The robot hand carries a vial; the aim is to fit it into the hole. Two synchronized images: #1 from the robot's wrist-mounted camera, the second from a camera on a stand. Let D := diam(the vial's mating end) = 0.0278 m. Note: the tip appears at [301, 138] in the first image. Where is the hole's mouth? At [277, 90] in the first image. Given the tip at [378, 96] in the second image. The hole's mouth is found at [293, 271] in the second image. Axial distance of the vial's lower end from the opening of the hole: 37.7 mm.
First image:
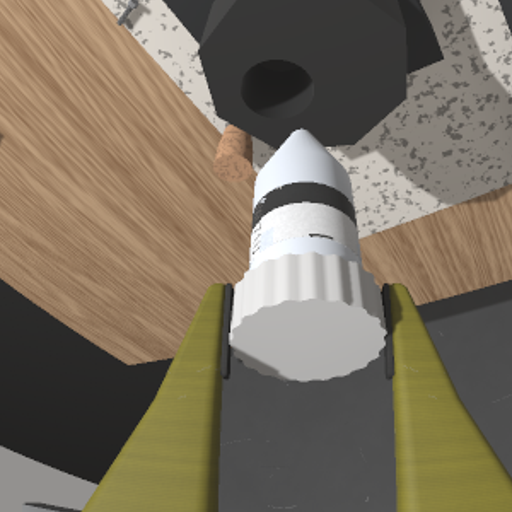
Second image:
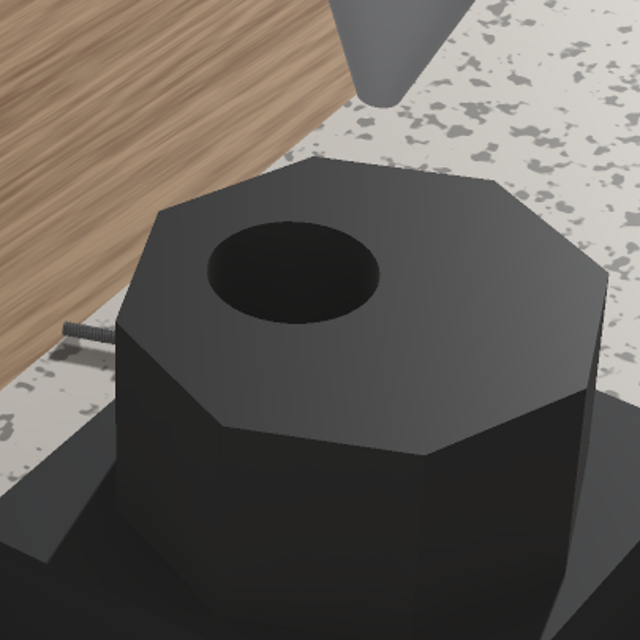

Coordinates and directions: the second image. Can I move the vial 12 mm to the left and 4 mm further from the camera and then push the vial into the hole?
No. Swing the vial's rear end 6° to the left, pivoting on its tip. Then make that move, and slide it straight in.
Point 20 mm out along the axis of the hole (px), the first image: [274, 123]
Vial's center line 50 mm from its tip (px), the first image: [305, 254]
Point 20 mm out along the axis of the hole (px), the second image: [297, 171]
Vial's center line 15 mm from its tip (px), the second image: [393, 13]
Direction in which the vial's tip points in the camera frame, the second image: [-0.13, 0.77, 0.62]
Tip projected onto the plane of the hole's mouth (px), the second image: [367, 290]
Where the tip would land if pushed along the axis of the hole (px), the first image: [302, 71]
